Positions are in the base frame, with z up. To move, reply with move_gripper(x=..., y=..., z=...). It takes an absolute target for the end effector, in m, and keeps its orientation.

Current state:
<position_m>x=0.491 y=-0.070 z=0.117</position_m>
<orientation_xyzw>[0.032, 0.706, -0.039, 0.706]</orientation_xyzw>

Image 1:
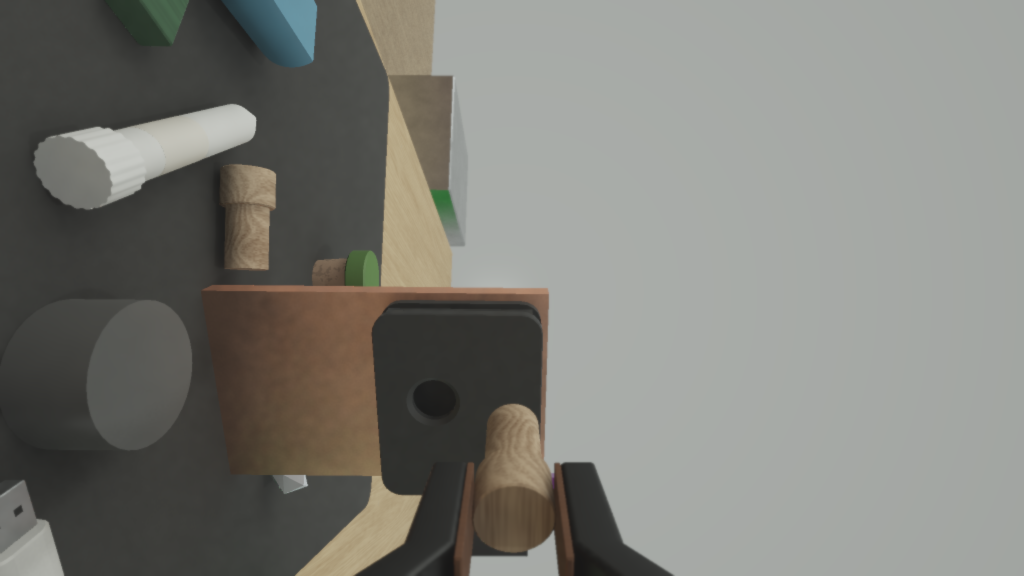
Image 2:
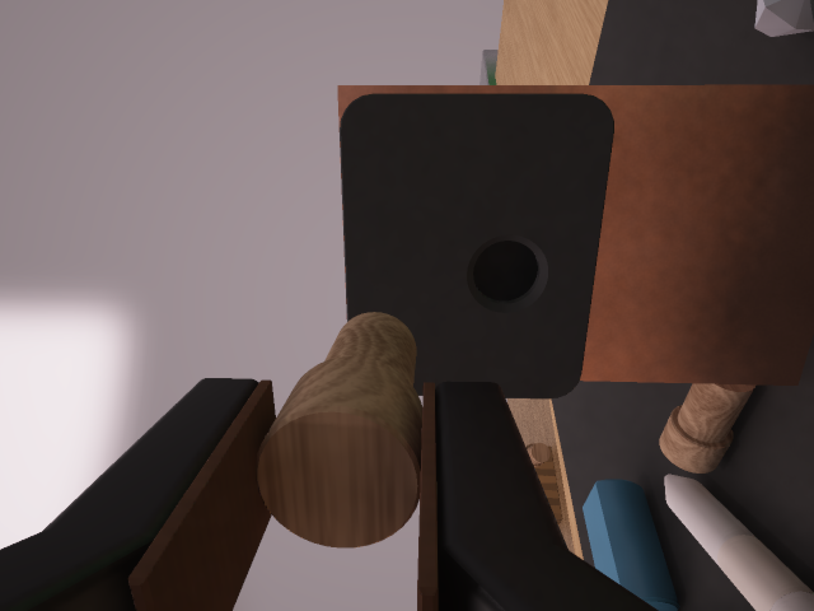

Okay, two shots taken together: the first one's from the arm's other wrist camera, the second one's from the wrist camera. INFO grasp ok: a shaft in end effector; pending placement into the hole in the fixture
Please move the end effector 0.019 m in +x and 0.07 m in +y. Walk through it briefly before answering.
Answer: Now at x=0.491 y=-0.070 z=0.117
Move by x=0.019 y=0.070 z=0.000
x: 0.491 + 0.019 = 0.510
y: -0.070 + 0.070 = 0.000
z: 0.117 + 0.000 = 0.117
Answer: move_gripper(x=0.510, y=0.000, z=0.117)

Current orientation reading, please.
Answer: [0.032, 0.706, -0.039, 0.706]
